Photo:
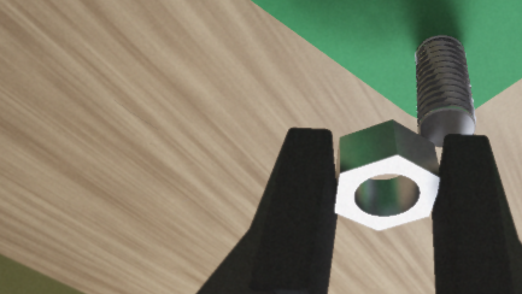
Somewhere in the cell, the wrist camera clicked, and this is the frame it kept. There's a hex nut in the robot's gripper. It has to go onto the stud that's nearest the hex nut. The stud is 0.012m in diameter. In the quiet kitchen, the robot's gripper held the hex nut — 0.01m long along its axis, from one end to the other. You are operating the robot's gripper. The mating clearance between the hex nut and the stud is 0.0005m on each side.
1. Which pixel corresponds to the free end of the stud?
[447, 129]
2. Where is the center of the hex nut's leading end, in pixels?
[383, 158]
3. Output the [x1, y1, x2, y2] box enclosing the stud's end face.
[418, 108, 476, 148]
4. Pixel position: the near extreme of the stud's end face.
[448, 108]
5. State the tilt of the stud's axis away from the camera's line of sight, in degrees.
46.0°
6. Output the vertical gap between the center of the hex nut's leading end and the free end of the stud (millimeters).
2.4 mm
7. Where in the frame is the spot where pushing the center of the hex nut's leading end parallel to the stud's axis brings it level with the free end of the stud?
[383, 150]
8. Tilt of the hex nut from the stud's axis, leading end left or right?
Left
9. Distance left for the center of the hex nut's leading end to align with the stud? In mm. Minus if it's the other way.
-13.2
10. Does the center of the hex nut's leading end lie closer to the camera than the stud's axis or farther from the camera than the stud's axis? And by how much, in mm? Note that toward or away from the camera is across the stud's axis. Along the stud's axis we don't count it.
Farther, 5.6 mm
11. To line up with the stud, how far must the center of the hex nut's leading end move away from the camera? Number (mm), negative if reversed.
-5.6
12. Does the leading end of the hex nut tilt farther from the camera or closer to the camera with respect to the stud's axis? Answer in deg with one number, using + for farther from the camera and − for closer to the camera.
3.6
